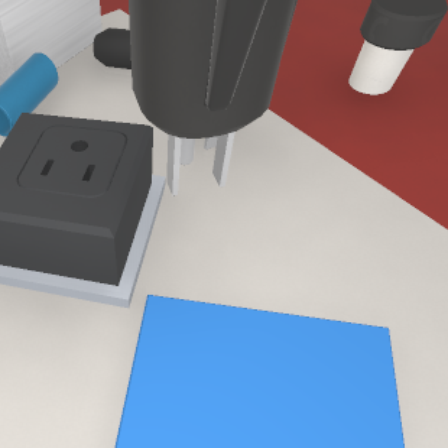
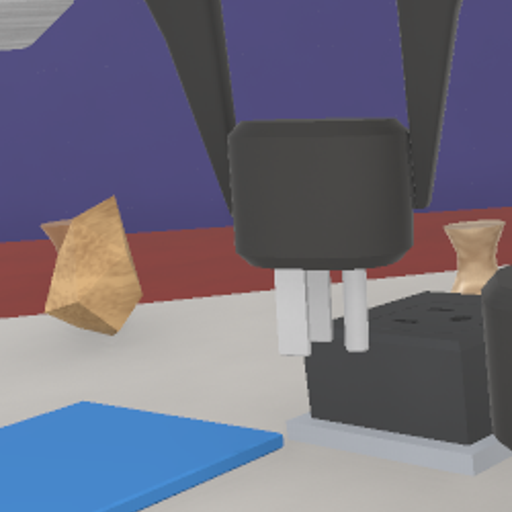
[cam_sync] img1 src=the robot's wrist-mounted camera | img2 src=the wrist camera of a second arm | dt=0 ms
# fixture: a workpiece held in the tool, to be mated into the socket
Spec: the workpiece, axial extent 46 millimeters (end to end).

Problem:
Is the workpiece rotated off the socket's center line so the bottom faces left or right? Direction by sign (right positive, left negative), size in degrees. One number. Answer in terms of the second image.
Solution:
-4
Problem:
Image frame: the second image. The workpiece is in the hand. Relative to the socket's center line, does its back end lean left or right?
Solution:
Right
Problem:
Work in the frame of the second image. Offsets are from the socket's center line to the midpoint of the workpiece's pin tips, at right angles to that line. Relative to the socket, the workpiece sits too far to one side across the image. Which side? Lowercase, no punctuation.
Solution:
left
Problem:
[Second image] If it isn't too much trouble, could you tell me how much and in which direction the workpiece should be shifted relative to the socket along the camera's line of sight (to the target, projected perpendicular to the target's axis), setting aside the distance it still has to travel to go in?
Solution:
24.4 mm away from the camera
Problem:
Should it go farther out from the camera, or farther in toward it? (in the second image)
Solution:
Farther out from the camera, 24.4 mm.
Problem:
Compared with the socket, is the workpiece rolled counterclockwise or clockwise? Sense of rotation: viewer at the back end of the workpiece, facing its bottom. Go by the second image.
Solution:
Counterclockwise
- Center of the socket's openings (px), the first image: (73, 158)
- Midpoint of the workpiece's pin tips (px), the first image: (190, 173)
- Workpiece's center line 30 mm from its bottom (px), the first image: (202, 41)
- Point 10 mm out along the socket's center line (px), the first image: (67, 125)
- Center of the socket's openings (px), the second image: (440, 316)
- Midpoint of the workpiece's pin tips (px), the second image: (330, 349)
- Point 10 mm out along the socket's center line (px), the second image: (437, 274)
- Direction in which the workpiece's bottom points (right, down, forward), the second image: [0.02, 0.97, 0.24]
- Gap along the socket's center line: 0.6 mm
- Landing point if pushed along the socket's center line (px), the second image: (330, 352)
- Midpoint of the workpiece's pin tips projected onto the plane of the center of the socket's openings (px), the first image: (189, 175)
